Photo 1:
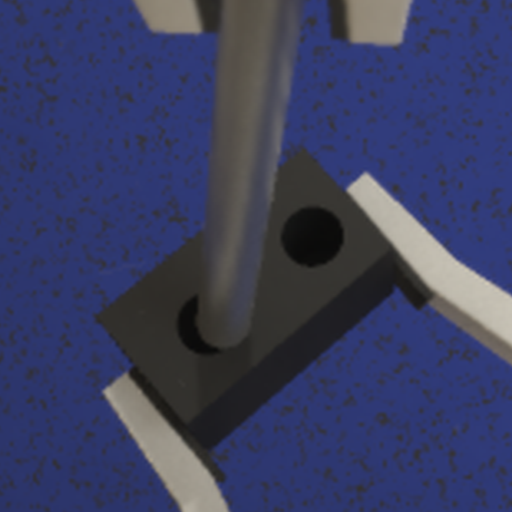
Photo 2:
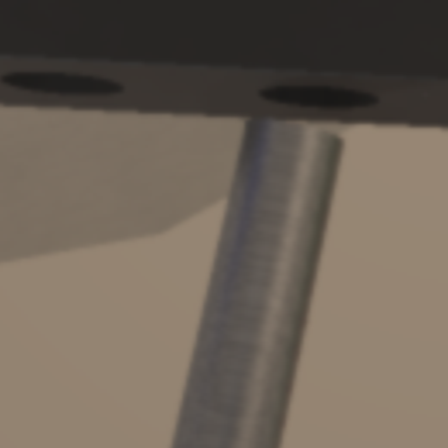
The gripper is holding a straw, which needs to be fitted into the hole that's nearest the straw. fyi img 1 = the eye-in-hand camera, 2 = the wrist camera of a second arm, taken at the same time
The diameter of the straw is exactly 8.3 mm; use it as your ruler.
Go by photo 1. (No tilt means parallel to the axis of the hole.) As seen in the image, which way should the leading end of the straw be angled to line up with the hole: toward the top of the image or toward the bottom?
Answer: top

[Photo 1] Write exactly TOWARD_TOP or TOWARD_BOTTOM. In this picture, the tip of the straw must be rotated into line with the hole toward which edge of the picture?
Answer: TOWARD_TOP

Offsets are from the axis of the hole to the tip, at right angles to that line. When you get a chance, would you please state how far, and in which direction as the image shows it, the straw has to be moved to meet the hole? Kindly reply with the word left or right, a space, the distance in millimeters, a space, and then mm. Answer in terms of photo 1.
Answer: left 2.7 mm

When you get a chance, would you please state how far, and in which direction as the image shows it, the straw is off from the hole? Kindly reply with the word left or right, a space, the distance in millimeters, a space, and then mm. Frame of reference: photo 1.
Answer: right 2.7 mm

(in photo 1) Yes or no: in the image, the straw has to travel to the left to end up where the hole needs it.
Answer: Yes

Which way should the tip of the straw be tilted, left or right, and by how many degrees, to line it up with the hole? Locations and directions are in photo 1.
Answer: Right, 7 degrees

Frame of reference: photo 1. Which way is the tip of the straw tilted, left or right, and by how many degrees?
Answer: Left, 7 degrees

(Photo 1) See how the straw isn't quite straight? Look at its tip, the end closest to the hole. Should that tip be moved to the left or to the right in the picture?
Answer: Right
